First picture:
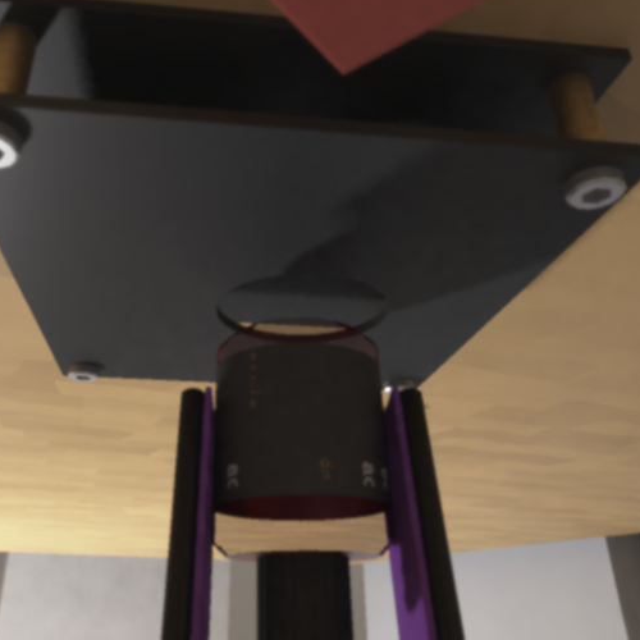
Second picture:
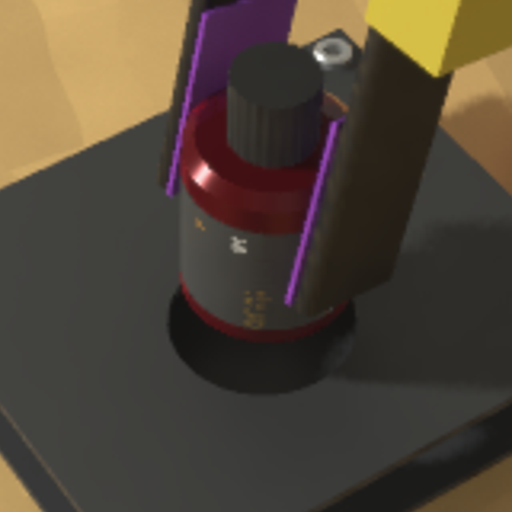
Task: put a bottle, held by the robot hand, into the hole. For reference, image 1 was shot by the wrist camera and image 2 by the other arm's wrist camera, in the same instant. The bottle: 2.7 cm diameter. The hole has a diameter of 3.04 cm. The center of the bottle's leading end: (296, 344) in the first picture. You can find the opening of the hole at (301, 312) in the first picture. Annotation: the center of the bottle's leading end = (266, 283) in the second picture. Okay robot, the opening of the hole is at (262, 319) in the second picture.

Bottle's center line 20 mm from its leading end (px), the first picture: (300, 464)
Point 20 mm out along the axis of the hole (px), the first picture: (303, 425)
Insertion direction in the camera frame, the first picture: [0.01, -0.89, 0.45]
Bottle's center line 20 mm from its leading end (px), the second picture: (270, 196)
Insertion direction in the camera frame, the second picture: [0.01, 0.61, 0.79]
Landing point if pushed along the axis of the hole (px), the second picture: (266, 310)
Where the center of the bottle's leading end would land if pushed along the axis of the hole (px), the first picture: (296, 308)

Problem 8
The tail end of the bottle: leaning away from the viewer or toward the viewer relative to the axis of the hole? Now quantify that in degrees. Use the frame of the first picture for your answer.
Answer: 0.6 deg toward

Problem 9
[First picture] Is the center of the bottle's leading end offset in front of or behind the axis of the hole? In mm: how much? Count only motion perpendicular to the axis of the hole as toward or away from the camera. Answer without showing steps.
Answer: 1.7 mm in front

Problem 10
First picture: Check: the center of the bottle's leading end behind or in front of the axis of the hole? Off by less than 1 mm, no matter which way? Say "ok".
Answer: In front

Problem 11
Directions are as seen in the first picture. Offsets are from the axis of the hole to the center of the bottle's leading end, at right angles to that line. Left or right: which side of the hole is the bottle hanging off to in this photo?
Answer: left

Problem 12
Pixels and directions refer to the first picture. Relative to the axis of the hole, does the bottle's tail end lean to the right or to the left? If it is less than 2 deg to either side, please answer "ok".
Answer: ok
